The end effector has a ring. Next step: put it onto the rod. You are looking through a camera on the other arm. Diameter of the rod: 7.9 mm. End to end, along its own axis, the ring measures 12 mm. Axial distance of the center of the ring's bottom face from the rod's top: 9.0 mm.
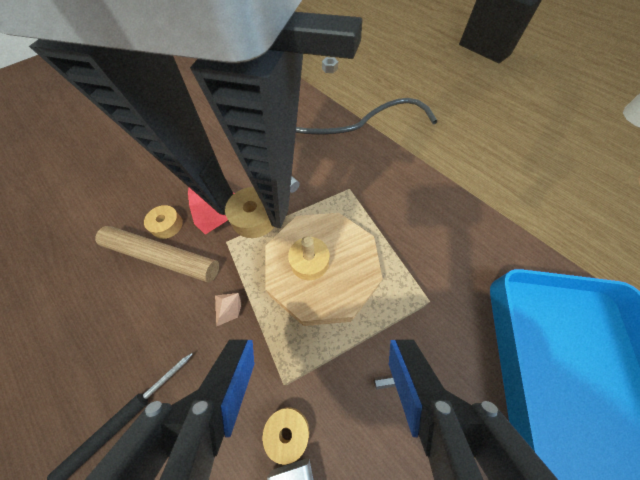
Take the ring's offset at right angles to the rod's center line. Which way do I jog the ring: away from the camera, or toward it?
toward

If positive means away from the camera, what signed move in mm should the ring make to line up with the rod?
-19.7 mm

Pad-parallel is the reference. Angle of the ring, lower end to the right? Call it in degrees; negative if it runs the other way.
0

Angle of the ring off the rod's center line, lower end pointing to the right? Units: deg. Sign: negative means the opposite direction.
2

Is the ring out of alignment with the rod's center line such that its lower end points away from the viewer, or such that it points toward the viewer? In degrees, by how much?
Toward, 1°

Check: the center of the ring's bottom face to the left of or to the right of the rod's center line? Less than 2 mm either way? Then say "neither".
Left

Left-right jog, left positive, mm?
-27.5 mm

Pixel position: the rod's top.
[307, 240]

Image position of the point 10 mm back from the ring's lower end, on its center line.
[250, 208]

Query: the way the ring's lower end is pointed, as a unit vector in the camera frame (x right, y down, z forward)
[0.05, 0.48, 0.88]

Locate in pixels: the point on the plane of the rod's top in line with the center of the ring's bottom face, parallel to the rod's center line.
[258, 225]

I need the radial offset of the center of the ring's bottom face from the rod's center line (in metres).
0.0338 m

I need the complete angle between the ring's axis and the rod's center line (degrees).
2°
